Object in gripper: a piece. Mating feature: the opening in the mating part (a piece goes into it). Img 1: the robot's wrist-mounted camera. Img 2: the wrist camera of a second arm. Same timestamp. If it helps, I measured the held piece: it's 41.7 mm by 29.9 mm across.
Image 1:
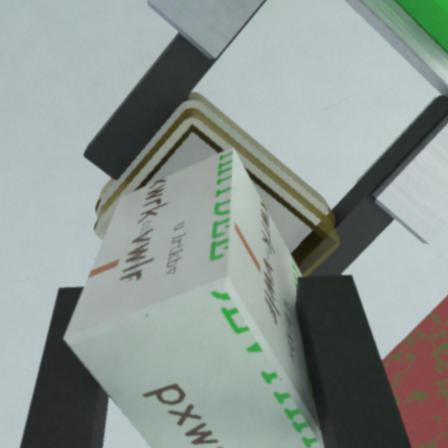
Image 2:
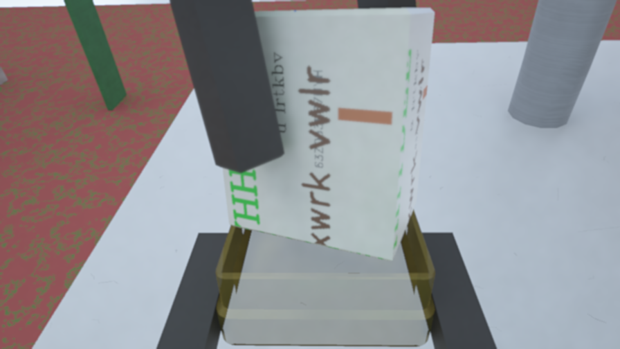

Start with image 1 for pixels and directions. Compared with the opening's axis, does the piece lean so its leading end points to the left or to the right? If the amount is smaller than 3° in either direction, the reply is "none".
Right
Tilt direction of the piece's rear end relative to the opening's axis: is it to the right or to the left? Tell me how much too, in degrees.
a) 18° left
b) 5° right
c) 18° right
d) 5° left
d
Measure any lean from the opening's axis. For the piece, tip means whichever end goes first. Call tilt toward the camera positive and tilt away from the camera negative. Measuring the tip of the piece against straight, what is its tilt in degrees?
+5°
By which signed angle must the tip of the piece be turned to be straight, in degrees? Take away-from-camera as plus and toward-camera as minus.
+5°
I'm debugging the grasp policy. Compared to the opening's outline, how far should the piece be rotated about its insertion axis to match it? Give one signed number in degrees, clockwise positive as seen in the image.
-22°
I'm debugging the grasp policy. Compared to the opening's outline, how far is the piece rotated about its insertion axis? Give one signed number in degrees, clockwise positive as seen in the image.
22°
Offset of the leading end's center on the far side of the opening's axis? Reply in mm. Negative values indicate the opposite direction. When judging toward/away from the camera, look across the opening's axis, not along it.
-0.6
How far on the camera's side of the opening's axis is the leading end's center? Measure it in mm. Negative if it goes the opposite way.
+0.6
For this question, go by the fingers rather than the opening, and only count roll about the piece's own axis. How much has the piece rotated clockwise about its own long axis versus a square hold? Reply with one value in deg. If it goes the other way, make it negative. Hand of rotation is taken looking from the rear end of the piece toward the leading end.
-25
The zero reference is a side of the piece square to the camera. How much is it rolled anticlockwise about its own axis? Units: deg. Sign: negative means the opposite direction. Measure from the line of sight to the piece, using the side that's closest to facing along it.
+31
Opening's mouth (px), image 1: (217, 236)
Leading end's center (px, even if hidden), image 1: (216, 239)
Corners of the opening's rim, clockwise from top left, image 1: (192, 134), (325, 242), (240, 325), (109, 229)
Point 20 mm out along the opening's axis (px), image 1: (222, 277)
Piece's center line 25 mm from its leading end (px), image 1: (210, 304)
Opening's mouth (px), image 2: (324, 224)
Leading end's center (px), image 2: (327, 215)
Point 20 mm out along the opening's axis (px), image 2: (323, 159)
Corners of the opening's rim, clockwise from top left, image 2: (252, 191), (396, 191), (418, 266), (231, 266)
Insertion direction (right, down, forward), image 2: [0.02, 0.86, 0.51]
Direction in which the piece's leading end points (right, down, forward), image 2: [0.02, 0.92, 0.39]
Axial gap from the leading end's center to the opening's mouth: 2.9 mm
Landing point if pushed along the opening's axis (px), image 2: (327, 224)
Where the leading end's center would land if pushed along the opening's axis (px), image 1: (215, 234)
